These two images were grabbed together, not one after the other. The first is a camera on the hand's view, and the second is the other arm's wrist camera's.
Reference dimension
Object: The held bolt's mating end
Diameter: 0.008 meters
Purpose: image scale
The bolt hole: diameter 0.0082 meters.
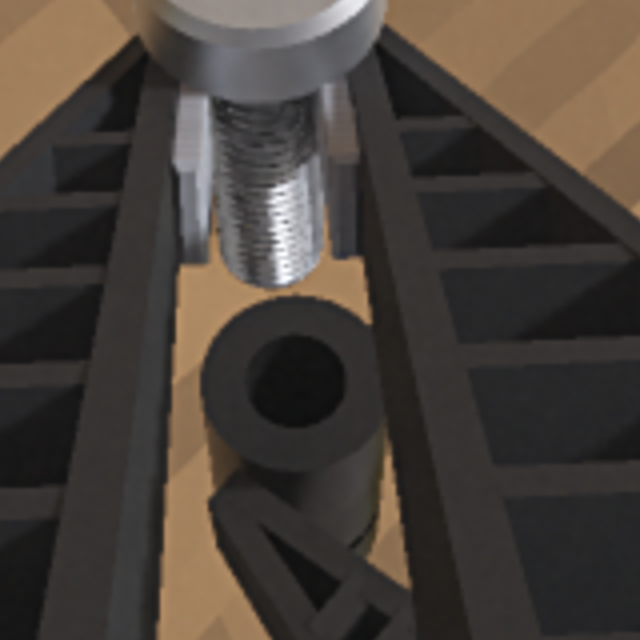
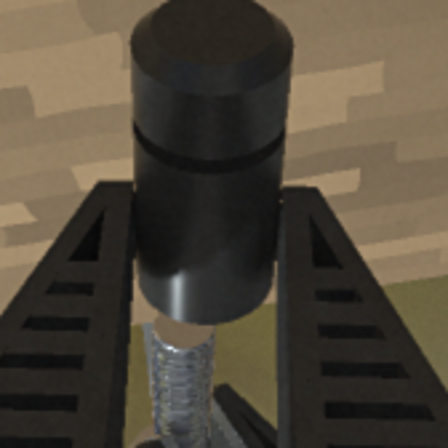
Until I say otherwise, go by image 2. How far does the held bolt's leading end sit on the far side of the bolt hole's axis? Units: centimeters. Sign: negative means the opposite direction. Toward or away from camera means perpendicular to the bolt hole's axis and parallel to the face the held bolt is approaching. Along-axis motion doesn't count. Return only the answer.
0.43
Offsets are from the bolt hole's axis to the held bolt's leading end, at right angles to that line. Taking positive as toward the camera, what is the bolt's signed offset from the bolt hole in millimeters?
-4.3 mm
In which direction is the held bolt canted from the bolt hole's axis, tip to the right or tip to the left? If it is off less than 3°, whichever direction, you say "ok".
ok
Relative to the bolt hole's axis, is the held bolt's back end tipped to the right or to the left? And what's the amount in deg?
Left, 1°
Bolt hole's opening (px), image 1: (295, 380)
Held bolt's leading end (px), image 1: (270, 245)
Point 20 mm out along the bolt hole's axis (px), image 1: (293, 265)
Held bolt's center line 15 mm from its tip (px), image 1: (265, 137)
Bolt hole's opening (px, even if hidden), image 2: (205, 272)
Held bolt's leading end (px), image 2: (184, 325)
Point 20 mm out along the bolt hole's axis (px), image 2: (202, 380)
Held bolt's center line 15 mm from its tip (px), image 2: (182, 397)
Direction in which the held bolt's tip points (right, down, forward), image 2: [0.05, -0.69, -0.72]
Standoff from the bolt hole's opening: 1.45 cm
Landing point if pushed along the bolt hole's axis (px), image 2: (185, 243)
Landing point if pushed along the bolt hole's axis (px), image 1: (274, 329)
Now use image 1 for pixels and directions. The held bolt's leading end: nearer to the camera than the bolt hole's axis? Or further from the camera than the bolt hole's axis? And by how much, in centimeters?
Further, 0.47 cm
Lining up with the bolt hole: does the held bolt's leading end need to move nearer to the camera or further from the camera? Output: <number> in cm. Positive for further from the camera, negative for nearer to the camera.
-0.47
